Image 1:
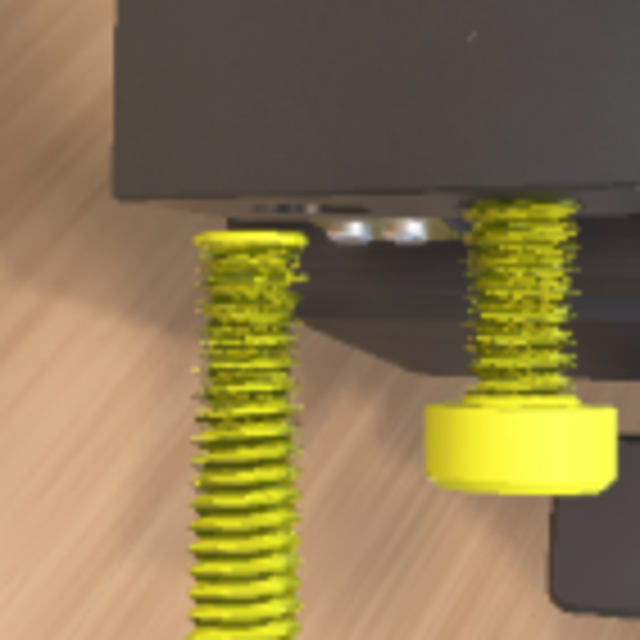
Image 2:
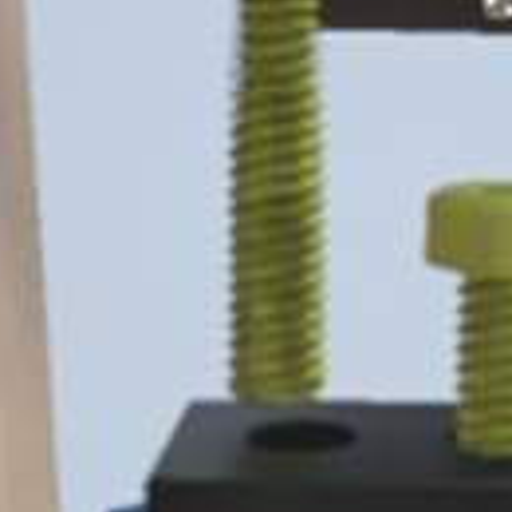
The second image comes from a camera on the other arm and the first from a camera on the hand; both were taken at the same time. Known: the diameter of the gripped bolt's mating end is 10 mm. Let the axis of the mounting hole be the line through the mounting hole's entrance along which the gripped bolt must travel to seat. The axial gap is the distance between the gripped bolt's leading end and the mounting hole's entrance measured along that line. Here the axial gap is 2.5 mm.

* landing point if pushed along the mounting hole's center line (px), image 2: (277, 416)

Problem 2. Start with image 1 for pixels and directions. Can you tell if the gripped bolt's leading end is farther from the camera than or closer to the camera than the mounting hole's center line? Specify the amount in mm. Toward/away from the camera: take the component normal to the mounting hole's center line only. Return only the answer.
closer, 4.5 mm

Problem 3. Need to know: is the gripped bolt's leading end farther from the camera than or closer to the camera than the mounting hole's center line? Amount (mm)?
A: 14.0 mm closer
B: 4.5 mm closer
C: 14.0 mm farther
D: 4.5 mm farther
B
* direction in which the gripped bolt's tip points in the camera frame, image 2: [-0.01, 0.99, 0.15]
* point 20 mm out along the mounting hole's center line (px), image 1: (308, 439)
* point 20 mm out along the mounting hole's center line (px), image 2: (301, 221)
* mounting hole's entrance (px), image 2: (300, 435)
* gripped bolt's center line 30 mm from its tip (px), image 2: (276, 78)
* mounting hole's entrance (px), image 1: (311, 209)
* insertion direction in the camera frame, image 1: [0.01, -1.00, 0.05]
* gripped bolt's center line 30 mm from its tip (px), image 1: (244, 592)

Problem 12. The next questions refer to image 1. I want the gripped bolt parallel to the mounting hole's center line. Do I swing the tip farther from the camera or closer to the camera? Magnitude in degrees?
0 degrees
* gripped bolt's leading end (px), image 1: (250, 234)
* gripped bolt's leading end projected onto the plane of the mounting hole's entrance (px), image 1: (250, 204)
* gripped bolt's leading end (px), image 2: (276, 390)
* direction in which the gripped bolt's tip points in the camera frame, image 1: [0.01, -1.00, 0.05]
